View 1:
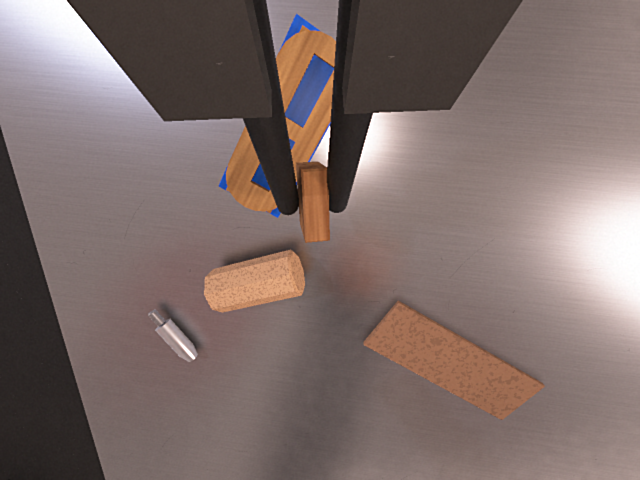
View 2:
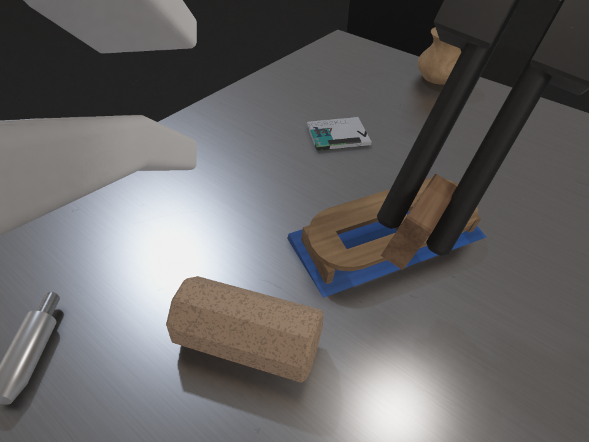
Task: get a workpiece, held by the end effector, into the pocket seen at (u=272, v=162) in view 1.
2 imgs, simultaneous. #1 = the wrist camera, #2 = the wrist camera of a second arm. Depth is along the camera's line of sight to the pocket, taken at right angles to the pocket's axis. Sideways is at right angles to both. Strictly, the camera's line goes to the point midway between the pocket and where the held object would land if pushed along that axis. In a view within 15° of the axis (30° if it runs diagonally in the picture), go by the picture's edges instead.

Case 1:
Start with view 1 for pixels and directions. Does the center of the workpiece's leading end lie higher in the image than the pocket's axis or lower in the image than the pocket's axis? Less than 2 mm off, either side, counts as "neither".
lower

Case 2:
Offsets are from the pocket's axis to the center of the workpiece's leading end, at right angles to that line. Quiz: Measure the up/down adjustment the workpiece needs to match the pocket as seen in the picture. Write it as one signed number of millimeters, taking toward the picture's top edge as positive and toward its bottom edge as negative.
+9.9 mm

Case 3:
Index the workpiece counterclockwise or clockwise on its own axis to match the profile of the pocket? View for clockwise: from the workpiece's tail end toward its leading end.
clockwise

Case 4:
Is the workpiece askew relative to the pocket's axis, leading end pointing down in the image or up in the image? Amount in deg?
down, 3.8°

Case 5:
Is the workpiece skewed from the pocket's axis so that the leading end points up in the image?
no

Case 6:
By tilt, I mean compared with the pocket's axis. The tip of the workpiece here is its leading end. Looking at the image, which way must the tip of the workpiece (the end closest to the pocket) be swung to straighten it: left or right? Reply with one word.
right

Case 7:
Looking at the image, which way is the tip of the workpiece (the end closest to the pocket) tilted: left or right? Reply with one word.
left
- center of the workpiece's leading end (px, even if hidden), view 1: (308, 193)
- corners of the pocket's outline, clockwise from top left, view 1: (275, 130), (295, 142), (268, 192), (250, 181)
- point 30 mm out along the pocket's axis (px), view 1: (262, 176)
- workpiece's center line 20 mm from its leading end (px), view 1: (314, 204)
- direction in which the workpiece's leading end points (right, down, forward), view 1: [-0.15, -0.35, 0.92]
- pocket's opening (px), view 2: (369, 230)
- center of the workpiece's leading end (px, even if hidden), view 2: (405, 241)
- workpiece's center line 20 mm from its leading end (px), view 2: (429, 207)
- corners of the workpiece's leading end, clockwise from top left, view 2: (409, 215), (426, 226), (400, 268), (382, 256)
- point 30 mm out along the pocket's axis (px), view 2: (385, 182)
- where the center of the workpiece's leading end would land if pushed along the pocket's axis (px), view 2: (393, 267)
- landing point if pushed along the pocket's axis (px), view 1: (308, 183)
